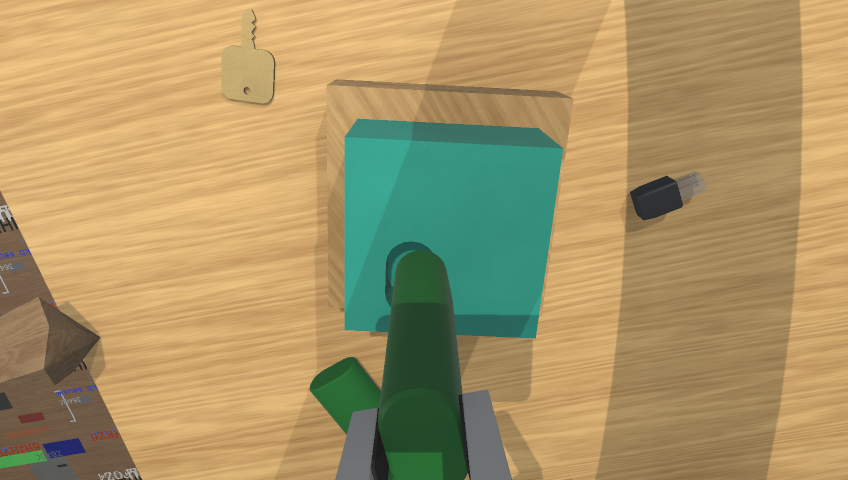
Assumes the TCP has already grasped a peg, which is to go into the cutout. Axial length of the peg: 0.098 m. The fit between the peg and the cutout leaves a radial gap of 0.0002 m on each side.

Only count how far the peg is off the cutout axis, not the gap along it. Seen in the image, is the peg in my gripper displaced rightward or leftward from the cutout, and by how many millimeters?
Rightward, 6 mm

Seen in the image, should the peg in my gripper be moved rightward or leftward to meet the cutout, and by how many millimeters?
Leftward, 6 mm

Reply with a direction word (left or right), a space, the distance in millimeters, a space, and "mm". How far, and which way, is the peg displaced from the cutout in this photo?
right 6 mm

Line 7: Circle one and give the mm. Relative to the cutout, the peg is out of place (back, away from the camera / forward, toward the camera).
Forward, toward the camera, 1 mm

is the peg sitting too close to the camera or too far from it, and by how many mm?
too close to the camera, 1 mm

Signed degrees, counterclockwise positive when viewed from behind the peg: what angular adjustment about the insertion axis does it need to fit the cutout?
-14

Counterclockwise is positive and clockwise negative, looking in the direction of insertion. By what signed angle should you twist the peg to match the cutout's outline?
-14°
